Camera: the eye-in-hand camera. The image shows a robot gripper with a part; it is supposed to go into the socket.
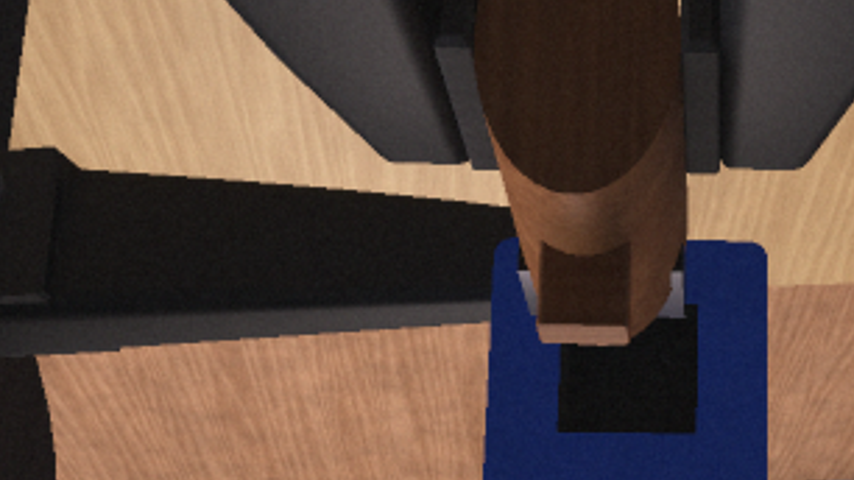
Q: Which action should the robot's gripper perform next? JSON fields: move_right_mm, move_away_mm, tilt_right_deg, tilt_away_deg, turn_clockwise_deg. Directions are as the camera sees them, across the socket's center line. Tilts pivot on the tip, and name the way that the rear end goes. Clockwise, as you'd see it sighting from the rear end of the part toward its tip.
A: {"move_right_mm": 0.0, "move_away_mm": 0.0, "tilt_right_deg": 0, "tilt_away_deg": 0, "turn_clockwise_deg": 0}
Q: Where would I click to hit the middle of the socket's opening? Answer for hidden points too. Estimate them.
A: (628,367)
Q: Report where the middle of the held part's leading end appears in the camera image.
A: (612,264)
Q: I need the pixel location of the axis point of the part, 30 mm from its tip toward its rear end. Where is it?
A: (579,48)
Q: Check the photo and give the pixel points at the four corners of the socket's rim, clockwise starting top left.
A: (561,302), (698,304), (696,433), (557,432)
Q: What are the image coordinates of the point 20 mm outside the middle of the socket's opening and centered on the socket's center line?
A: (614,275)
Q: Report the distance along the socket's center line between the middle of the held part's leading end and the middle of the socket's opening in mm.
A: 22 mm
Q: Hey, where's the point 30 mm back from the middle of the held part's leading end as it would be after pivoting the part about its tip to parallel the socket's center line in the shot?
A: (579,48)
